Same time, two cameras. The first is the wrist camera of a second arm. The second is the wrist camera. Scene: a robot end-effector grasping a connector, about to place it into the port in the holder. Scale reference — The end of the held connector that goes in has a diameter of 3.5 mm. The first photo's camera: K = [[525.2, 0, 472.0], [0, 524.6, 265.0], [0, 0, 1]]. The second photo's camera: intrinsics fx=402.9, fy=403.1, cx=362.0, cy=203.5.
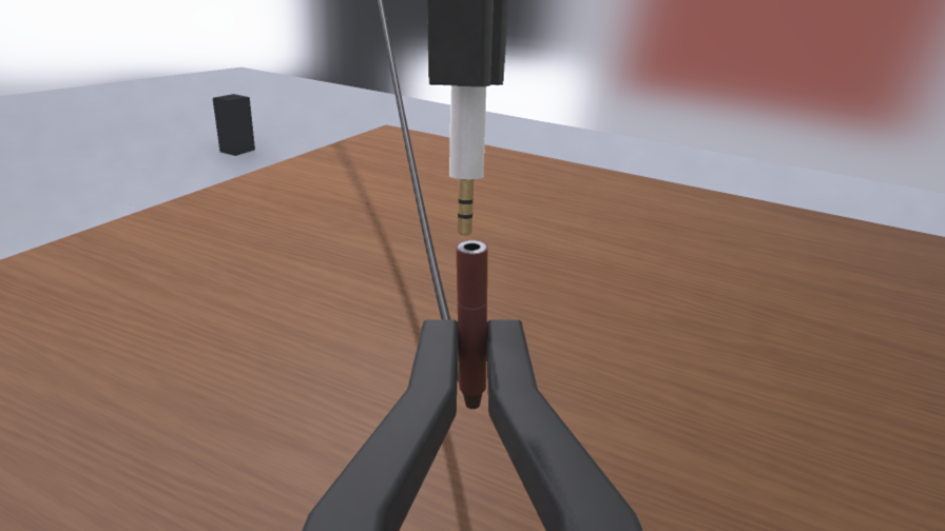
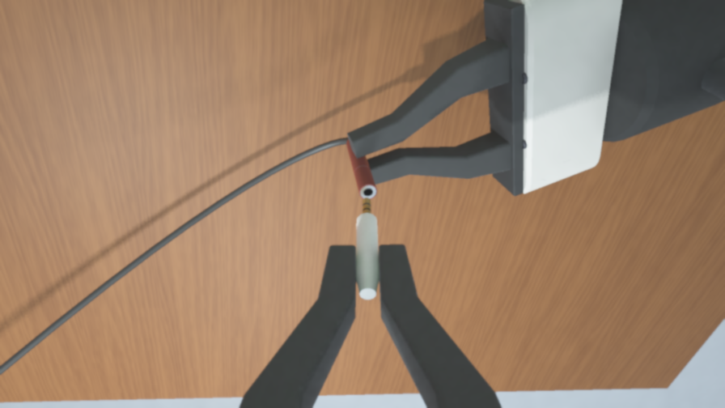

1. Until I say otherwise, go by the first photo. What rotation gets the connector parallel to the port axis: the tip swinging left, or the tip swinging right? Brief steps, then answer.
Tip at [464, 233]
30 mm back along its center line: [468, 104]
If it were straight, that would be at [463, 106]
The difference has a component of 5.1 px right
At about 4.6 px/mm, that's 5.1 / 4.6 = 1.1 mm
Its back end leans asin(1.1 / 30) = 2° that way, so its tip points left
Answer: Right
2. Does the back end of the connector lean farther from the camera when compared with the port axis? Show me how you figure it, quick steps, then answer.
Tip at [464, 233]
30 mm back along its center line: [468, 104]
If it were straight, that would be at [463, 106]
The difference has a component of 4.5 px farther from the camera
At about 0.99 px/mm, that's 4.5 / 0.99 = 4.5 mm
Its back end leans asin(4.5 / 30) = 9° that way, so its tip points closer to the camera
Answer: Yes
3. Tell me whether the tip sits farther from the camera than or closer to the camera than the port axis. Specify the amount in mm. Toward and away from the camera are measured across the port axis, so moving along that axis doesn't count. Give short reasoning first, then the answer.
The first photo: tip at [464, 233], port at [472, 246]
The second photo: tip at [366, 200], port at [368, 192]
Let g be the gap along the axis, d the offset away from the first photo's camera, and s the offset to the right in the first photo
s ≈ -1.7 mm
In the first photo it looks 3.2 mm out along the axis: 0.89 g + 0.45 d = 3.2
In the second photo it looks -1.6 mm across the axis (right is positive): -1.0 d = -1.6
Solving: g = 2.8 mm, d = 1.6 mm
Answer: 1.6 mm farther
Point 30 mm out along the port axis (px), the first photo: [471, 121]
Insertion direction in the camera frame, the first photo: [0.00, 0.88, 0.48]
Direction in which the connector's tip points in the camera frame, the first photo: [-0.03, 0.94, 0.34]
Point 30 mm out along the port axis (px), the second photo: [382, 238]
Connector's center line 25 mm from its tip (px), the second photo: [367, 239]
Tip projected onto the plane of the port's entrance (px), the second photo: [365, 196]
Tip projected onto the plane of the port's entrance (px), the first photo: [464, 244]
